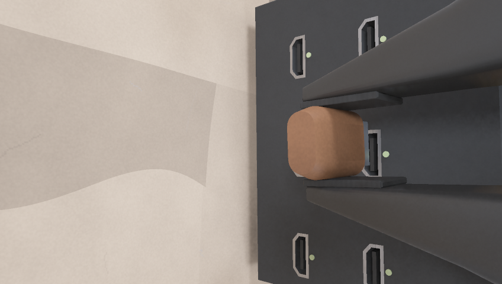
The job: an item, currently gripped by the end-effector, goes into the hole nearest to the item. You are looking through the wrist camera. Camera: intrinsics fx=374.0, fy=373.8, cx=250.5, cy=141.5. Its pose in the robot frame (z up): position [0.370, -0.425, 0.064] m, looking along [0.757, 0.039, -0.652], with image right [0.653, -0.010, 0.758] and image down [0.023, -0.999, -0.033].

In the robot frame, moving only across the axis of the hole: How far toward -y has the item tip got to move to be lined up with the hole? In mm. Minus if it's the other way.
3.5

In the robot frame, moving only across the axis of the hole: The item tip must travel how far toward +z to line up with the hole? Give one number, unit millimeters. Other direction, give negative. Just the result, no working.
-0.1

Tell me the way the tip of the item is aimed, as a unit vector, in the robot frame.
[1.00, 0.01, 0.03]

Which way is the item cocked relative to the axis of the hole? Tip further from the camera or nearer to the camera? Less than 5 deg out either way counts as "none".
none

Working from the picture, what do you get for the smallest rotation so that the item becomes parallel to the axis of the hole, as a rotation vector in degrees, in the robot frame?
[0, 2, -1]

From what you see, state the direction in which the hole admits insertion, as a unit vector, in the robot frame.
[1.00, 0.00, 0.00]

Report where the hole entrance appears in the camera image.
(370, 154)

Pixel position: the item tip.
(362, 143)

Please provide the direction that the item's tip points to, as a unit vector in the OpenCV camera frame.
[0.67, 0.01, 0.74]

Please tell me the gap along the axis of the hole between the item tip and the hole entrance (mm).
6.7 mm

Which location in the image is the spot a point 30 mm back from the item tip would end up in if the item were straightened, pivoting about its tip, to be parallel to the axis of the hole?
(314, 141)

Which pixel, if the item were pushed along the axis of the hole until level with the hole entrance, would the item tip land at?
(370, 144)
